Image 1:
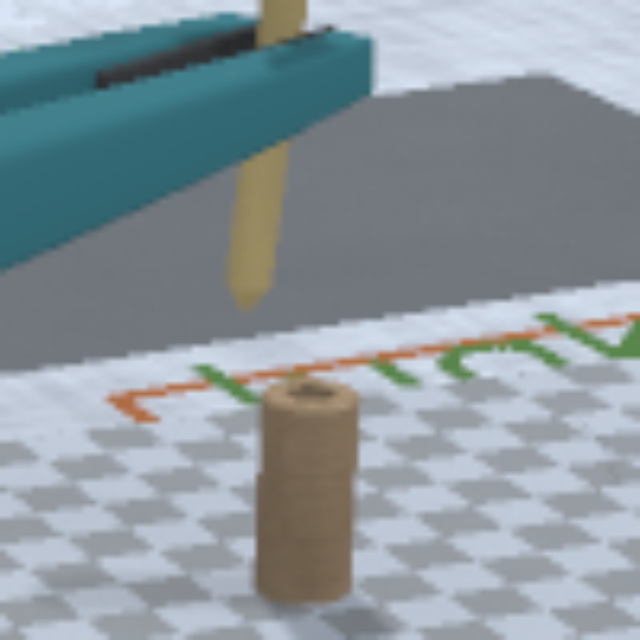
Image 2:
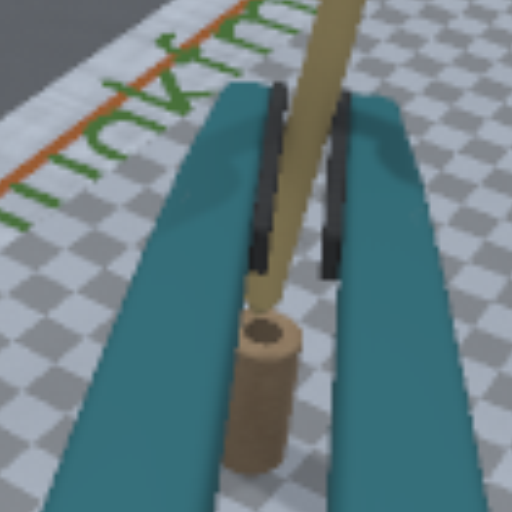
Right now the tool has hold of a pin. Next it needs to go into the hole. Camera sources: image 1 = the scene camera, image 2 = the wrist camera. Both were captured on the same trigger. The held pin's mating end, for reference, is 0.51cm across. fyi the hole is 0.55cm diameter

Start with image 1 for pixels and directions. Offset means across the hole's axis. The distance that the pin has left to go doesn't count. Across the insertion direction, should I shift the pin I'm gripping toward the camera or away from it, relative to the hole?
I should shift it away from the camera.

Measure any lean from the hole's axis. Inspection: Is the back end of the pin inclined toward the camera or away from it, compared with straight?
The back end is inclined 4° toward the camera.

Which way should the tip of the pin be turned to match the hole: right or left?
Right

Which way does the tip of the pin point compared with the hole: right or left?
Left
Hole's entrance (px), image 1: (310, 393)
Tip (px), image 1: (245, 309)
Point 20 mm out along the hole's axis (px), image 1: (318, 221)
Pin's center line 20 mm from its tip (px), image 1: (266, 138)
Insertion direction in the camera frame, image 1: [0.01, 0.91, 0.42]
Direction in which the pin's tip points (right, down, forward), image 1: [-0.06, 0.87, 0.48]
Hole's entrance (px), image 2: (263, 331)
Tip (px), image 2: (256, 312)
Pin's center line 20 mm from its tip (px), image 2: (290, 189)
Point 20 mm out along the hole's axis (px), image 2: (279, 217)
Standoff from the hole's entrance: 12.1 mm
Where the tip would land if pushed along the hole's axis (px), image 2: (247, 381)
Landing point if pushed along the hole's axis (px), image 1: (241, 413)

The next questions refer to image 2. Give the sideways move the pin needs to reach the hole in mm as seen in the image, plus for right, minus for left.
+1.2 mm
